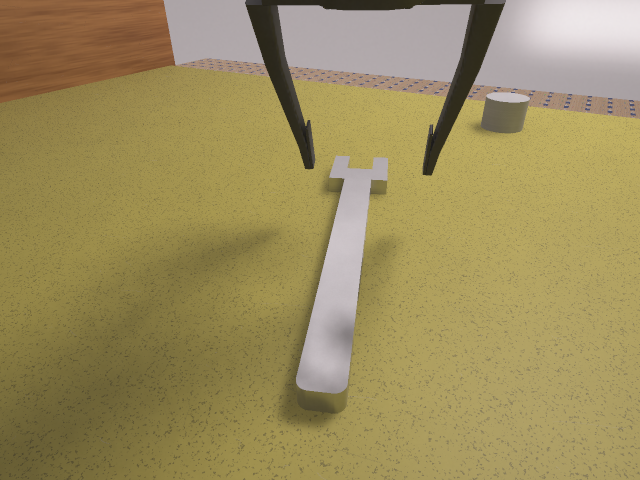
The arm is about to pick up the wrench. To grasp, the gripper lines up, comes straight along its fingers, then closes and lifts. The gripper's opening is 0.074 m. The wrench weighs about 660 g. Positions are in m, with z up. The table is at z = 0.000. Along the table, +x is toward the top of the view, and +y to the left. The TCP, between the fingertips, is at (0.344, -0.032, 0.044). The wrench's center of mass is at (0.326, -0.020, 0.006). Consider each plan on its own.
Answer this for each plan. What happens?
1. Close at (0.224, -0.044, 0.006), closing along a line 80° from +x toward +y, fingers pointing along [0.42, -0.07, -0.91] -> A finger hits the wrench on the way in.
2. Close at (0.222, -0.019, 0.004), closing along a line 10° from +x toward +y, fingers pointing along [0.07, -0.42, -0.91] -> A finger hits the wrench on the way in.
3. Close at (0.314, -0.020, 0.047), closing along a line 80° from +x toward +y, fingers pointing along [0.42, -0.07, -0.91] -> The fingers miss it, and close on air.
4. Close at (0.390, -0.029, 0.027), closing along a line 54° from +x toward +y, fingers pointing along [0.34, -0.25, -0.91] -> The fingers miss it, and close on air.
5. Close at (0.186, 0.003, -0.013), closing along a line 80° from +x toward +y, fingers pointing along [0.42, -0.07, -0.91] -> A finger hits the table on the way in.
